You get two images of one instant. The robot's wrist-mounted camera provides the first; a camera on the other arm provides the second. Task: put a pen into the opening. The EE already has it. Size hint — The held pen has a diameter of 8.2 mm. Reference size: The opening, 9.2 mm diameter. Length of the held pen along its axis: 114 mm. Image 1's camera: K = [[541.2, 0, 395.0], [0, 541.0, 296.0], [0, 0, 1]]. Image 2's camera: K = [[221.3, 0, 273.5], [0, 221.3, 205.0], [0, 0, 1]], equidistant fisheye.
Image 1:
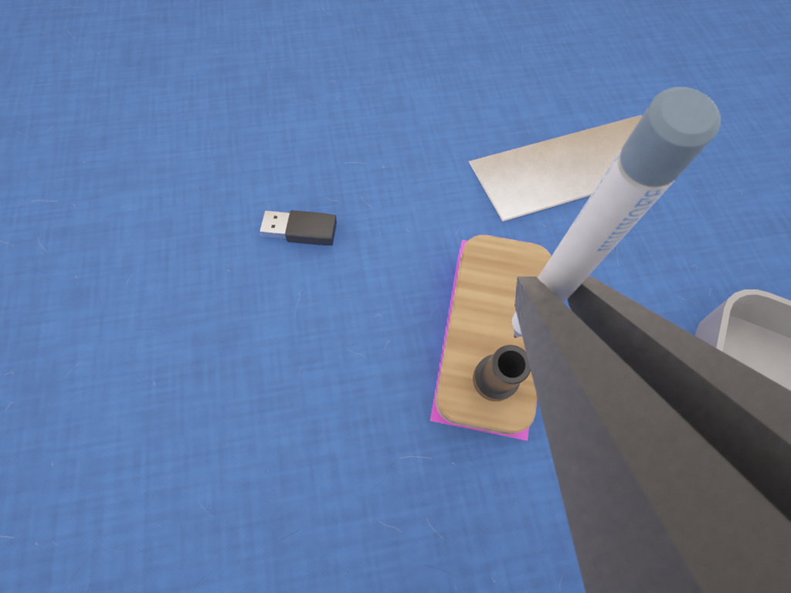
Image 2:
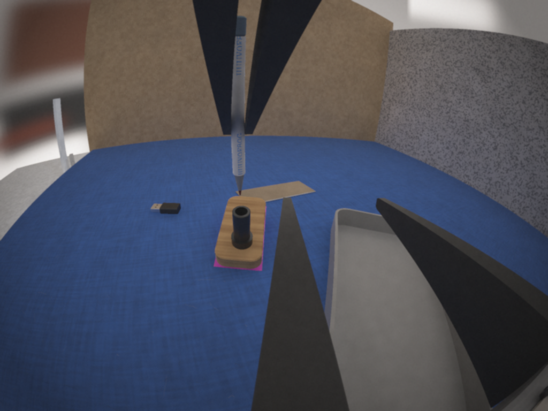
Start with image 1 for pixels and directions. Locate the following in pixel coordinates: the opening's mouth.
(511,364)

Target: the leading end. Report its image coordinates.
(515,336)

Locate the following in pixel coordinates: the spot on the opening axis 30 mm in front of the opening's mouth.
(533,344)

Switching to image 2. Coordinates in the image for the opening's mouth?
(241,211)

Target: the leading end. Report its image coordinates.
(240,195)

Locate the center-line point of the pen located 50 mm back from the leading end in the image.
(237,127)

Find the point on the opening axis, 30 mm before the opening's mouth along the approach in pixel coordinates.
(240,175)

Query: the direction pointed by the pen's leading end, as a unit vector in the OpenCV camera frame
[-0.05, 0.76, 0.64]

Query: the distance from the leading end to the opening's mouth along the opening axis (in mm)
9.0 mm

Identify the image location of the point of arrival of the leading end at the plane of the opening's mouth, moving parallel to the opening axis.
(240,204)

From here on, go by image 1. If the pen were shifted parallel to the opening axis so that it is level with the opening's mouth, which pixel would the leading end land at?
(509,342)

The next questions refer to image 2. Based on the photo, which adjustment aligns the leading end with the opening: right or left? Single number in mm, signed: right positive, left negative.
0.6

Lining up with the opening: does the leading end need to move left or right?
right

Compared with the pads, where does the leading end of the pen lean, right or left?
right

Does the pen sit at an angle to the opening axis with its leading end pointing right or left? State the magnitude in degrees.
right, 2°

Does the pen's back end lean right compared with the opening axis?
no

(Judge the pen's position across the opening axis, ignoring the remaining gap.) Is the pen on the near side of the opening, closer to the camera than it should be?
No

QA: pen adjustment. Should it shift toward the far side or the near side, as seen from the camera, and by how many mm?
Near side, 7.1 mm
